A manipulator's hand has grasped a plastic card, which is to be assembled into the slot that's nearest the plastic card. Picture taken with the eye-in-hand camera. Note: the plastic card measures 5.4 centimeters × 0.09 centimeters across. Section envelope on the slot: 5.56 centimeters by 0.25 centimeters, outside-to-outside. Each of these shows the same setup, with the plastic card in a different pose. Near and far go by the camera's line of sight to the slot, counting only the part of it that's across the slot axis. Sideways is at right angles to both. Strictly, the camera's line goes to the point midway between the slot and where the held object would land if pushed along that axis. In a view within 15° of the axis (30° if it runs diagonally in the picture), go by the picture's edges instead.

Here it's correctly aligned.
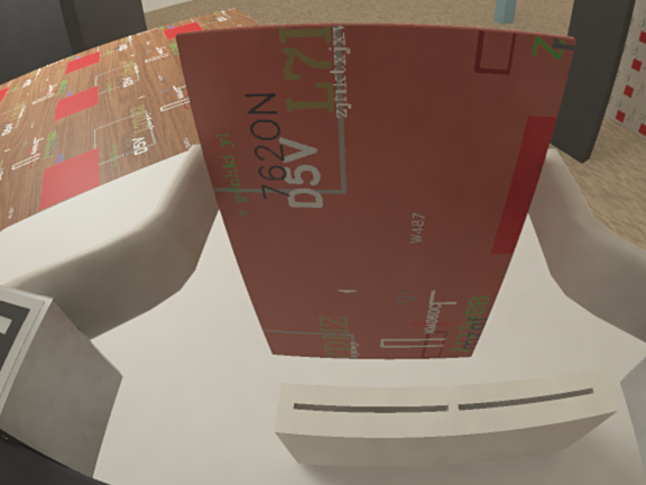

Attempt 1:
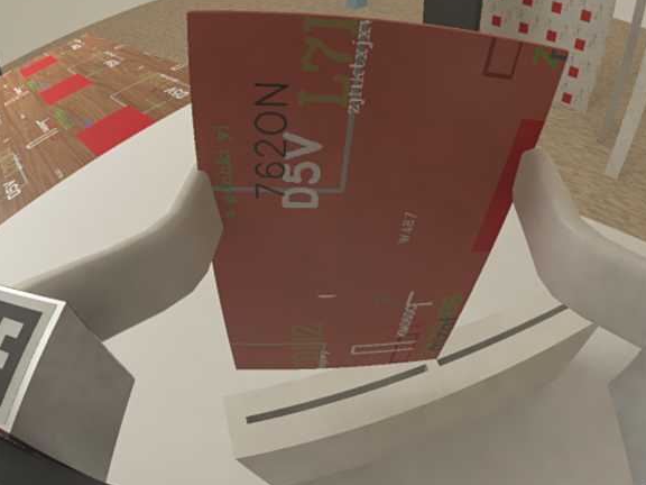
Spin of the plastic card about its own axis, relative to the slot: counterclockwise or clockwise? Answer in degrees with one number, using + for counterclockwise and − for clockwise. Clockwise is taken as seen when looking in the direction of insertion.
-10.8

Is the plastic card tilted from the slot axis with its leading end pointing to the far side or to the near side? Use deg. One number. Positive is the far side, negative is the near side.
-1.6

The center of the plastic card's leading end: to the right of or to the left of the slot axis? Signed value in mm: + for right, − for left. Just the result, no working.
1.4
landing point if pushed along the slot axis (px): (342, 386)
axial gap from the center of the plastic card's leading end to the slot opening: 14.3 mm

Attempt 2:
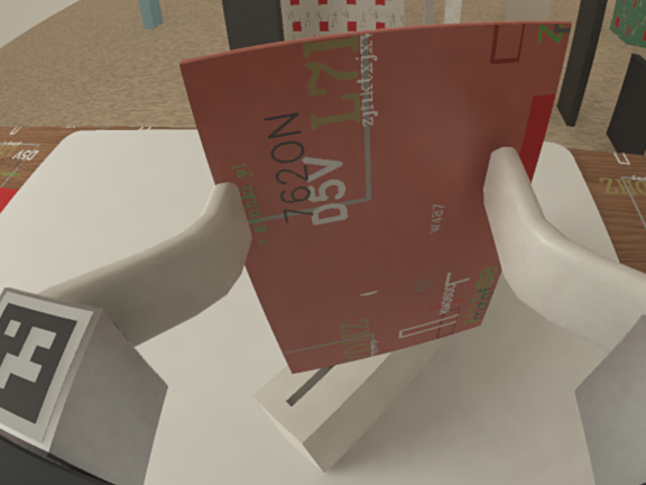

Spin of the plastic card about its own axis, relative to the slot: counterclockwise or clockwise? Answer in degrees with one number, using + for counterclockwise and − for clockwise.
-34.5

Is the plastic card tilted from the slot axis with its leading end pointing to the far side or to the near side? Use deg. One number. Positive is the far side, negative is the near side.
0.4

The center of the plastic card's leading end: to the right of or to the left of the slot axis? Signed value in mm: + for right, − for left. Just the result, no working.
9.8
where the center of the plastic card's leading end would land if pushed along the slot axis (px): (388, 363)
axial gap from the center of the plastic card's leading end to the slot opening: 8.4 mm

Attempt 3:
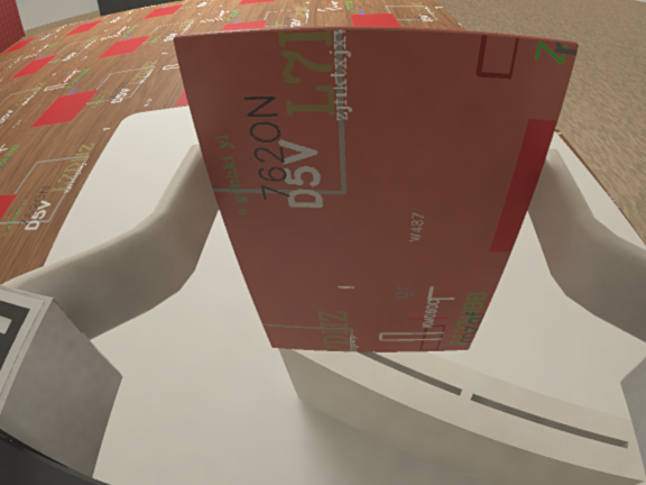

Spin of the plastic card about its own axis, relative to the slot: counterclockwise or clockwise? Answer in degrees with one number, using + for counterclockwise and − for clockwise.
27.3

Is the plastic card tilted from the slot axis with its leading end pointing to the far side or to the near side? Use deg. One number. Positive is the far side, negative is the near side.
1.8

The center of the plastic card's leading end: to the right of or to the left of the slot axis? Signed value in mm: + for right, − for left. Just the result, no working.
-3.0
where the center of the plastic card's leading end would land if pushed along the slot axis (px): (370, 377)
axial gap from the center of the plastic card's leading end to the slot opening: 19.0 mm

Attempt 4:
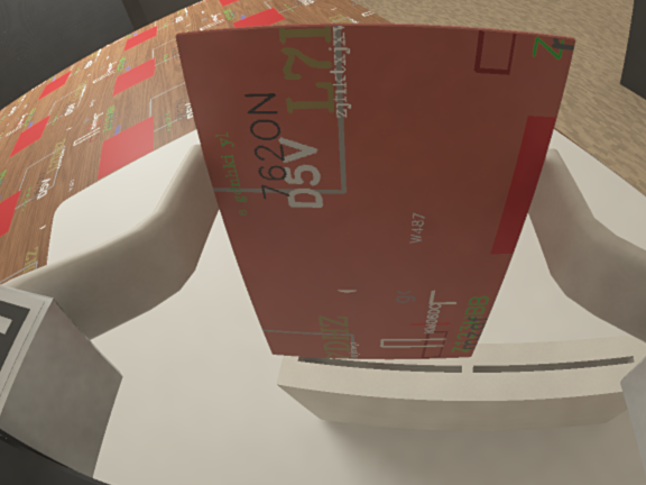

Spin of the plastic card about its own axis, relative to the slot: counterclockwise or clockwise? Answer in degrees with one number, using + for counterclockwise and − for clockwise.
7.6

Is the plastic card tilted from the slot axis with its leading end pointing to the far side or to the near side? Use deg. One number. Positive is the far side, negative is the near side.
-1.5
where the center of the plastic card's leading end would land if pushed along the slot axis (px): (384, 384)
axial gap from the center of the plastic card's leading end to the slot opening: 25.5 mm

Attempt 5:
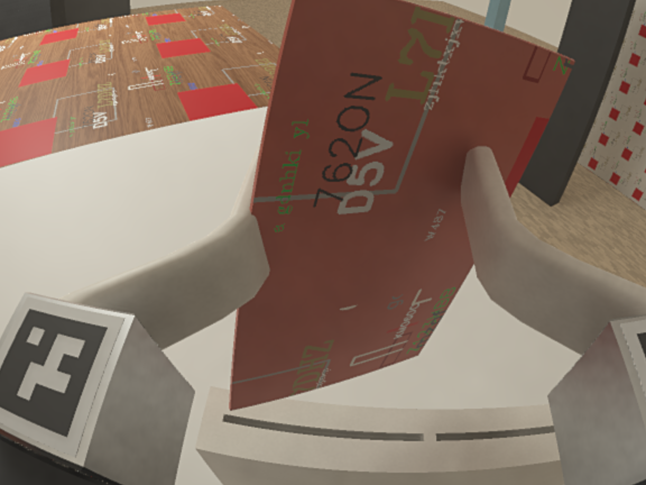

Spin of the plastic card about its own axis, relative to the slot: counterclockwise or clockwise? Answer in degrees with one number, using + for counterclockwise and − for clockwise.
29.7

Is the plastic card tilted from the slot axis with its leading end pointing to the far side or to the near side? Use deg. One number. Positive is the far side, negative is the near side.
-5.3

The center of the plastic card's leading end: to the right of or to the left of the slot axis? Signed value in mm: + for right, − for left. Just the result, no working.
0.7
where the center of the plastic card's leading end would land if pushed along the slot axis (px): (329, 407)
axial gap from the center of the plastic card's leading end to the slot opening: 16.6 mm
